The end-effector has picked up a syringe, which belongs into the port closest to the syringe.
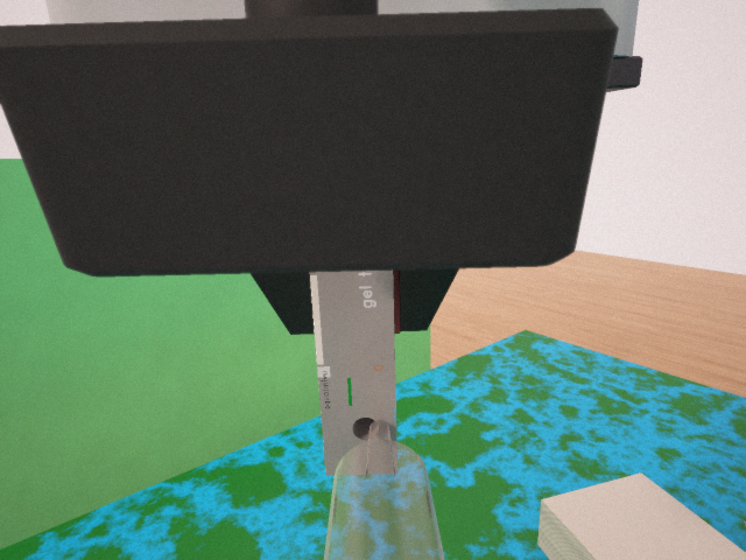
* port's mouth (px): (365, 428)
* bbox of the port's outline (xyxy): [352, 417, 378, 440]
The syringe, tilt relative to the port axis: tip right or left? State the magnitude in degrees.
1 degree left
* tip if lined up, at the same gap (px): (365, 429)
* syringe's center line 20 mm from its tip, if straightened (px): (379, 493)
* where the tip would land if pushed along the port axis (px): (379, 427)
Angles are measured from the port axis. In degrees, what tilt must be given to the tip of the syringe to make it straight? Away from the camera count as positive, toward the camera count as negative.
-6°
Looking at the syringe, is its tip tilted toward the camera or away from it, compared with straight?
away
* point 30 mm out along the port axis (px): (361, 536)
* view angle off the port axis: 36 degrees
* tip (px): (379, 429)
